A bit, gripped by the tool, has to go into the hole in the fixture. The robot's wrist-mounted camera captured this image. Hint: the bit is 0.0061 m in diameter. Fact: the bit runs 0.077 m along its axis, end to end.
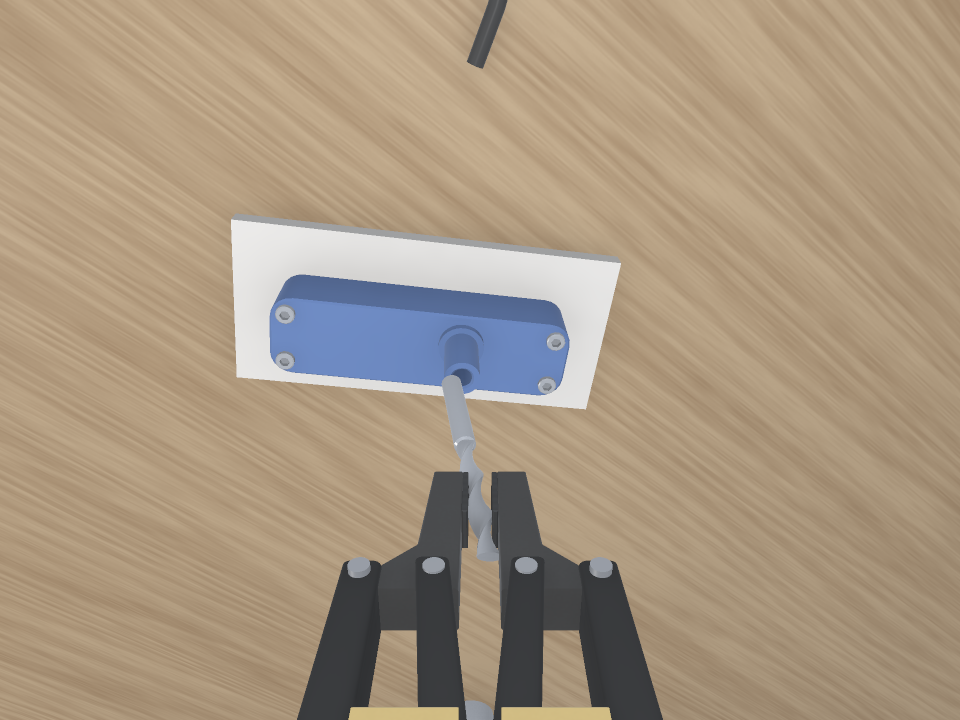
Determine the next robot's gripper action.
Tilt the bit's back end 7° left, pivoting on its leading end. Move the bit 3.5 mm right. Then slide it straight in.
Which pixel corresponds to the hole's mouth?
x=462, y=378
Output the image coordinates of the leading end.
x=451, y=382
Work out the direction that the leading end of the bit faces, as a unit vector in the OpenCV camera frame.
[-0.15, -0.49, 0.86]
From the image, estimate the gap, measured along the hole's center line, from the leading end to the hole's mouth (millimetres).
2.1 mm
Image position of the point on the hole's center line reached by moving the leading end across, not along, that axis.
x=462, y=381
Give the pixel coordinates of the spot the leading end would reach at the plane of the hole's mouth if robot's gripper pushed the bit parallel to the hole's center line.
x=451, y=379
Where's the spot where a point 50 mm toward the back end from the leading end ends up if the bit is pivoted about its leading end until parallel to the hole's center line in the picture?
x=451, y=483
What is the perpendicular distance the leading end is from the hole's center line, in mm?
3.5 mm
